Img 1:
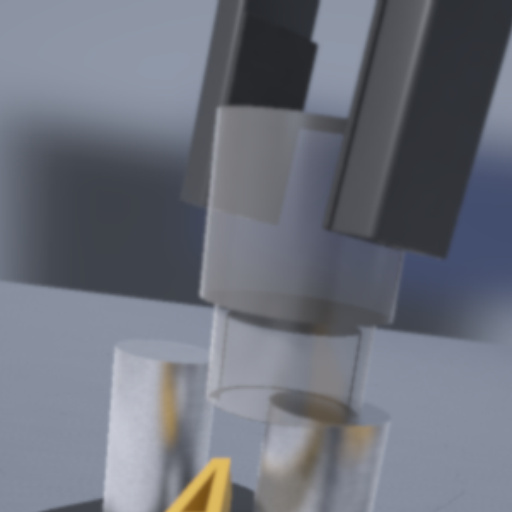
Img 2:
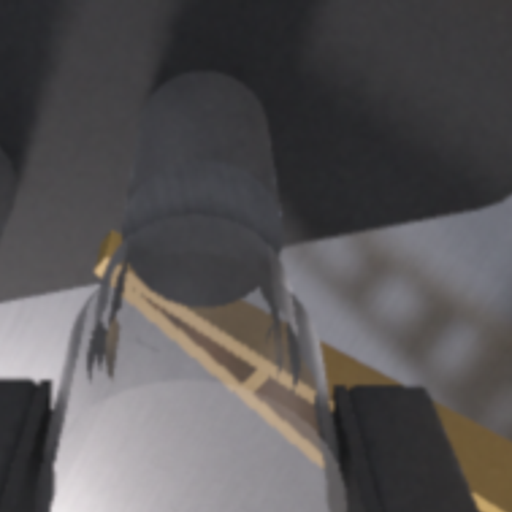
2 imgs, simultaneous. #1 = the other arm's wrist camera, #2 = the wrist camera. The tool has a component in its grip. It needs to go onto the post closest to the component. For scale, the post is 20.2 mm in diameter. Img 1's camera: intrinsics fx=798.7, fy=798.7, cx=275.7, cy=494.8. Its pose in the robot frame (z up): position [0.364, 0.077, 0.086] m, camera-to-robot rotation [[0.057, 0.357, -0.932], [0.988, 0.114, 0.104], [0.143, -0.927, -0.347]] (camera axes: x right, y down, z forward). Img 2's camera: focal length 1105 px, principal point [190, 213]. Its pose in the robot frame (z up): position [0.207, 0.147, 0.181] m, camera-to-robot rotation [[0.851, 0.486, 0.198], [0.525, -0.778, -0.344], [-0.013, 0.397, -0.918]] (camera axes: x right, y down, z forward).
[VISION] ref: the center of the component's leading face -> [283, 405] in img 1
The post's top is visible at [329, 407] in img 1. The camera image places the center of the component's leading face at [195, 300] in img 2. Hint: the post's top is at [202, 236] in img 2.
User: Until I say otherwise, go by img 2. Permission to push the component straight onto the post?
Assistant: Not yet. Shift the component 0.8 mm right and 8.9 mm to the near side. Then slide it straight on.
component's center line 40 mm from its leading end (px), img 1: [320, 130]
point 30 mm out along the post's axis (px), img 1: [362, 216]
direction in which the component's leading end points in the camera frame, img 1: [-0.13, 0.93, 0.36]
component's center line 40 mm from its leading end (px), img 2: [190, 505]
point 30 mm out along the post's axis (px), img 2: [201, 361]
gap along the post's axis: 0.4 mm
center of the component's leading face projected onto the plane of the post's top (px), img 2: [195, 299]
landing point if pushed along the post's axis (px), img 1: [282, 407]

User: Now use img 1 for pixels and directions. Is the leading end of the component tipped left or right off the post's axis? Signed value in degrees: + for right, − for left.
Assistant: 1
